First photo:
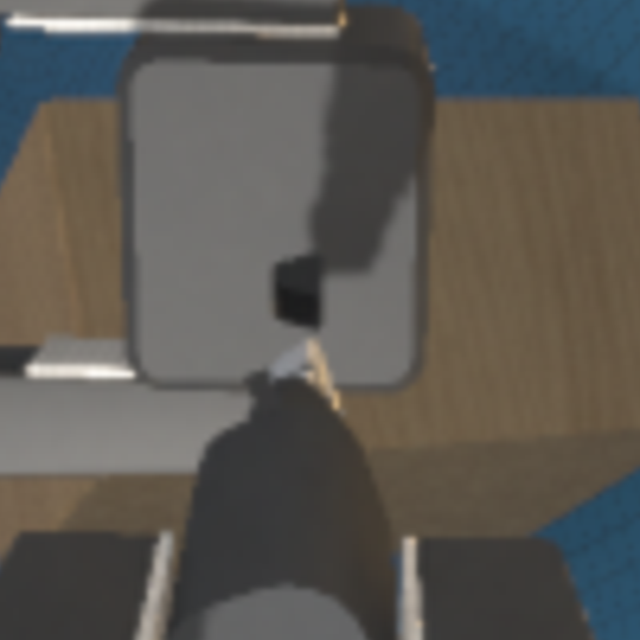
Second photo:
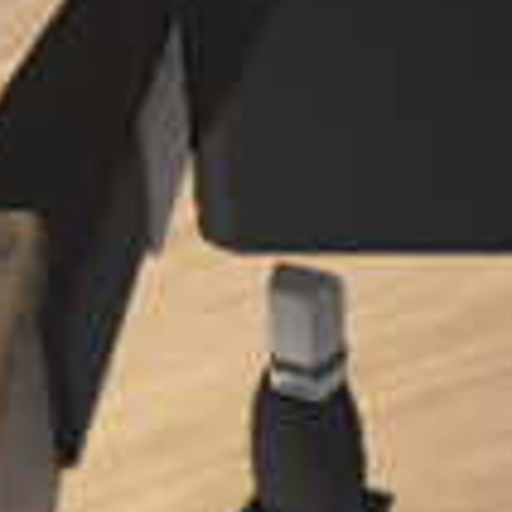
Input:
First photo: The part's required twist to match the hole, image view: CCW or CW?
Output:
CW

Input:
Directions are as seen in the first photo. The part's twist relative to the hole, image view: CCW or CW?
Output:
CCW

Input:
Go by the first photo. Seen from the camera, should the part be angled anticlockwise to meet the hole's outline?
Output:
No

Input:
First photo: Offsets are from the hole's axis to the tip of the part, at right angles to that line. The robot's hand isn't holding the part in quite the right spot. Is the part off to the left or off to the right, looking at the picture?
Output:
It's off to the right.

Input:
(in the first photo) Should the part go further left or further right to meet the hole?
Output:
left

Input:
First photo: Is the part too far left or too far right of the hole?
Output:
right

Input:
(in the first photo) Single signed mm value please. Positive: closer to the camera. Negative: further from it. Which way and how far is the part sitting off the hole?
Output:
-4
